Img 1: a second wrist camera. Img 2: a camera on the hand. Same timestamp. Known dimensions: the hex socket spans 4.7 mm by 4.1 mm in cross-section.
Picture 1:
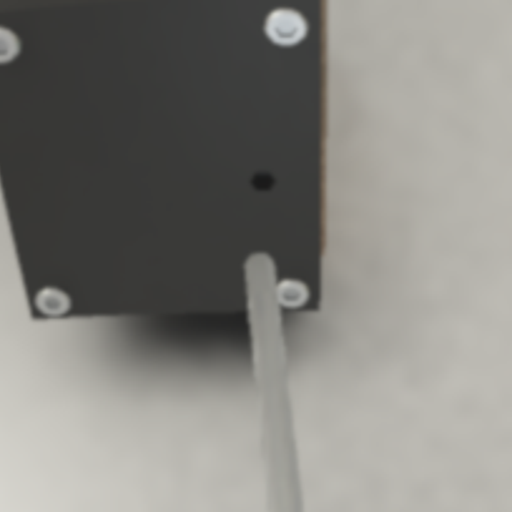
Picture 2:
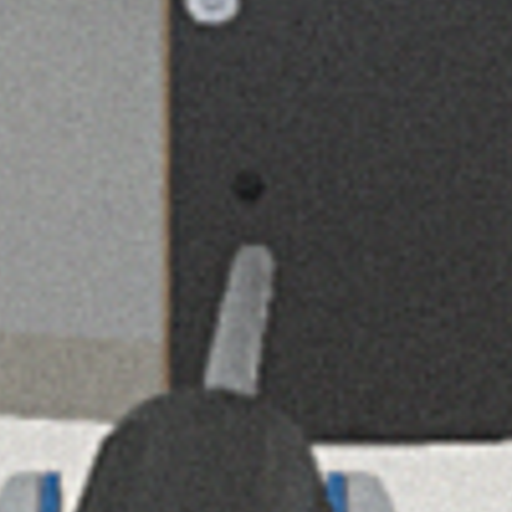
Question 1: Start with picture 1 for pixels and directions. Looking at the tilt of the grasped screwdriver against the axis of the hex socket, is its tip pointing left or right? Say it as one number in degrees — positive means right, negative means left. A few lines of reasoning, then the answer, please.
Tip at [259, 262]
30 mm back along its center line: [273, 392]
If it were straight, that would be at [254, 394]
The difference has a component of 19.2 px right
At about 7.39 px/mm, that's 19.2 / 7.39 = 2.6 mm
Its back end leans asin(2.6 / 30) = 5° that way, so its tip points left
Answer: -5
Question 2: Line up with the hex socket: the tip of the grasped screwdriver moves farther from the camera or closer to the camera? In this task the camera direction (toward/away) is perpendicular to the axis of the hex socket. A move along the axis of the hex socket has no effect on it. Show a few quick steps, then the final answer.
Picture 1: tip at [259, 262], hex socket at [263, 181]
Picture 2: tip at [254, 260], hex socket at [248, 185]
Let g be the gap along the axis, d the offset away from picture 1's camera, and s the offset to the right in picture 1
s ≈ -0.1 mm
In picture 1 it looks 12.8 mm out along the axis: 0.54 g + 0.84 d = 12.8
In picture 2 it looks 8.6 mm out along the axis: 0.23 g - 0.95 d - 0.19 s = 8.6
Solving: g = 27.4 mm, d = -2.4 mm
Answer: farther
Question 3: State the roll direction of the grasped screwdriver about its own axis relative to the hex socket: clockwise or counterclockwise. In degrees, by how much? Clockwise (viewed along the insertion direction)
Can't tell exactly from this view: probably between 16 deg clockwise and 13 deg counterclockwise. I'd look again from closer, or from another side.
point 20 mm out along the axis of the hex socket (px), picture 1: [260, 246]
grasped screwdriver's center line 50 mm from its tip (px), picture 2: [222, 414]
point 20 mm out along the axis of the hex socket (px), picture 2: [253, 224]
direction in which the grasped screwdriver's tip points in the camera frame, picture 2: [0.09, -0.04, 1.00]
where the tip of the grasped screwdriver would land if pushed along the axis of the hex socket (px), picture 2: [247, 203]
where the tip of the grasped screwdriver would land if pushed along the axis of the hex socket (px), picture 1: [263, 170]
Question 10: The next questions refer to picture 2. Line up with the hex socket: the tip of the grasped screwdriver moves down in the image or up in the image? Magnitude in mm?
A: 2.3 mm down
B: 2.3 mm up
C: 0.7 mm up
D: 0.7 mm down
B
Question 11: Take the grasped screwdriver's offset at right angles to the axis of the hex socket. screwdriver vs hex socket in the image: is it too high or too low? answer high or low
low
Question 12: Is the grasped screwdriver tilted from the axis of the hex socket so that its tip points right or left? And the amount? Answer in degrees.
right, 5 deg
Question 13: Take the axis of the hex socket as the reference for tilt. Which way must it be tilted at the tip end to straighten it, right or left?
left
